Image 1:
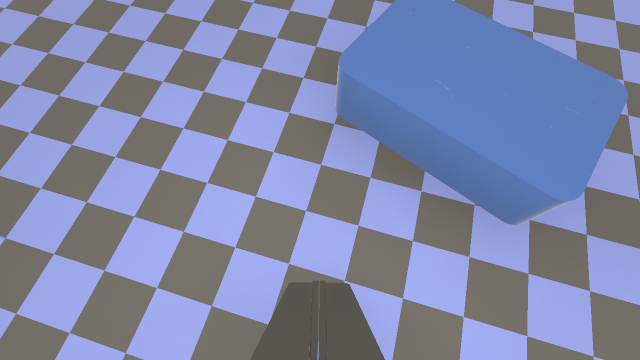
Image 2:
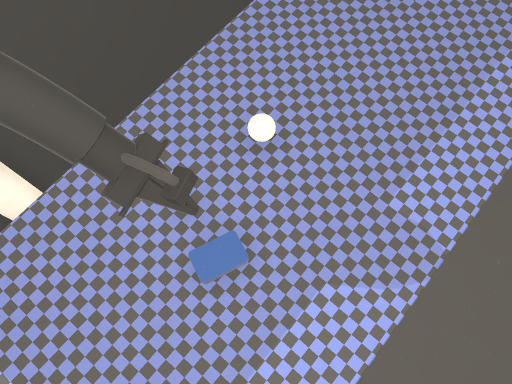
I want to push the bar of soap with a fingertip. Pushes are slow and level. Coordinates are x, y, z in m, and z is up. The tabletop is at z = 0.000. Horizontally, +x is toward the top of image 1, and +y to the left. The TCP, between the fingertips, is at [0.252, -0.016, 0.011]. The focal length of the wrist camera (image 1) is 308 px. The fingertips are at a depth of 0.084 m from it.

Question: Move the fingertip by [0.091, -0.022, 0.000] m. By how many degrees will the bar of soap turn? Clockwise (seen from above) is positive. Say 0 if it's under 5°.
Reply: 35
